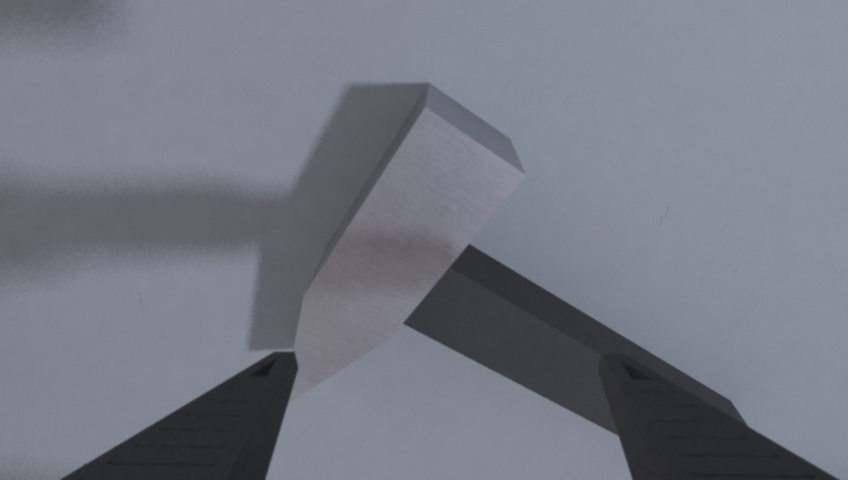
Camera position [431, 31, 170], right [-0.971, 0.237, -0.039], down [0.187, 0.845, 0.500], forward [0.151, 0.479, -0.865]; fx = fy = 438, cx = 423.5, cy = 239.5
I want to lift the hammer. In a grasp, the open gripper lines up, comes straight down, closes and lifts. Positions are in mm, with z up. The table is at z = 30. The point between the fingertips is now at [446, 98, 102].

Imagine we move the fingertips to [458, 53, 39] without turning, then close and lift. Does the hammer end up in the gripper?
No.
